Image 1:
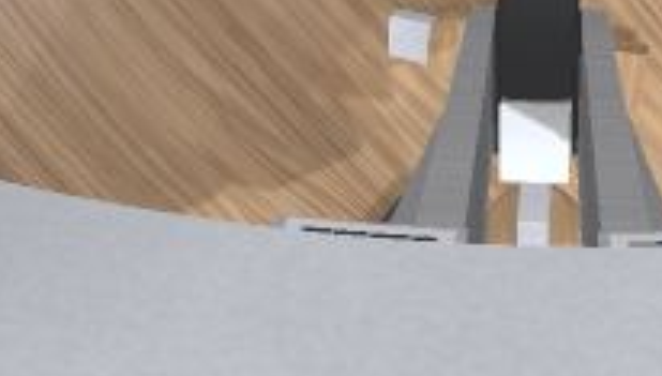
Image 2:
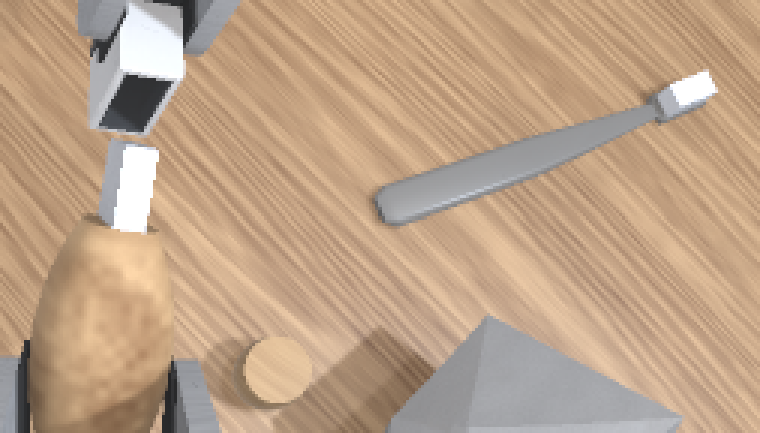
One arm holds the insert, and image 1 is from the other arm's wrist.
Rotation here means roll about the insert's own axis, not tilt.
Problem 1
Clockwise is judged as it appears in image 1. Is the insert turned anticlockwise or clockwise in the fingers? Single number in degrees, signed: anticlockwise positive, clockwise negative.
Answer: 10
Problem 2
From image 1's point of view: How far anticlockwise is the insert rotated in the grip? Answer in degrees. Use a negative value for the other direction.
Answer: 10
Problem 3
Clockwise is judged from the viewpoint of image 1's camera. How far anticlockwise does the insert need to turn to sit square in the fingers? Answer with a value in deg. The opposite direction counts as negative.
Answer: -10
